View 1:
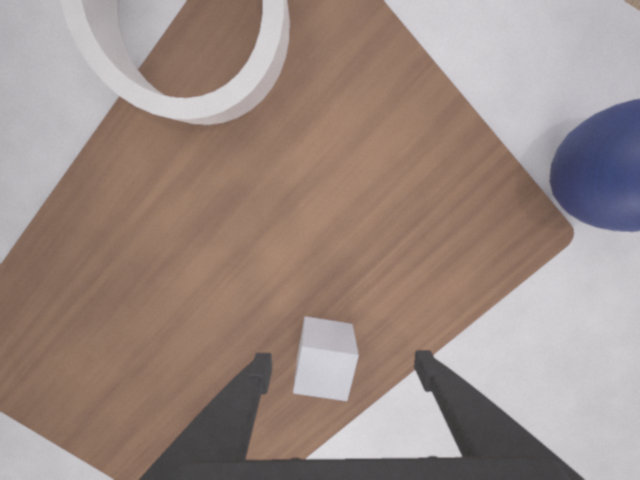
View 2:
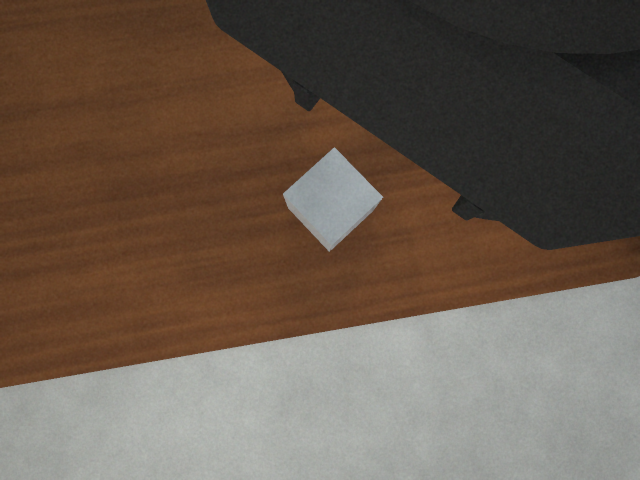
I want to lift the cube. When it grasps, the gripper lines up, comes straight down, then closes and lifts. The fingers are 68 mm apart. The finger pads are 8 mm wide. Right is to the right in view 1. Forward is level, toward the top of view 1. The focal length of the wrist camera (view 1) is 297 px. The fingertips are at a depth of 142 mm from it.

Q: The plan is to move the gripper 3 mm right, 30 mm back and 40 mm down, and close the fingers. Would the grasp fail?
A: No.

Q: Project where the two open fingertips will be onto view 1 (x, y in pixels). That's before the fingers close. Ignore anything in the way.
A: (288, 359) and (394, 358)

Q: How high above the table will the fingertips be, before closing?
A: 10 mm

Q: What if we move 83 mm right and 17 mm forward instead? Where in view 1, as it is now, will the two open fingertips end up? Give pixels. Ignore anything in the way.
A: (450, 329) and (596, 327)

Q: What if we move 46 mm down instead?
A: (283, 312) and (391, 311)

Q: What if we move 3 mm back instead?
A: (272, 366) and (413, 364)

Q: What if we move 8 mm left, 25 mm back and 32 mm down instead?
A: (269, 360) and (381, 359)
